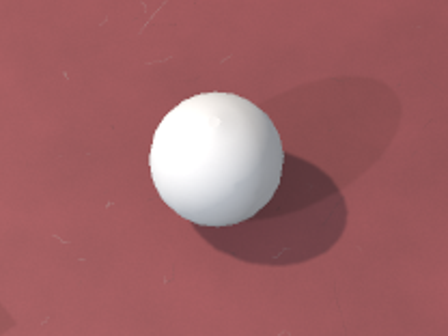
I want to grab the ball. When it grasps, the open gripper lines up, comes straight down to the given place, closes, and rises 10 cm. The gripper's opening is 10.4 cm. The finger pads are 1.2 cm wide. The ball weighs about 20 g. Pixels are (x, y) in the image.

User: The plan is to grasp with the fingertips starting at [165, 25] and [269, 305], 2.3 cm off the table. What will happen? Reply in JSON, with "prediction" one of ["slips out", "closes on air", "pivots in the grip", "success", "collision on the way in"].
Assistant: {"prediction": "success"}
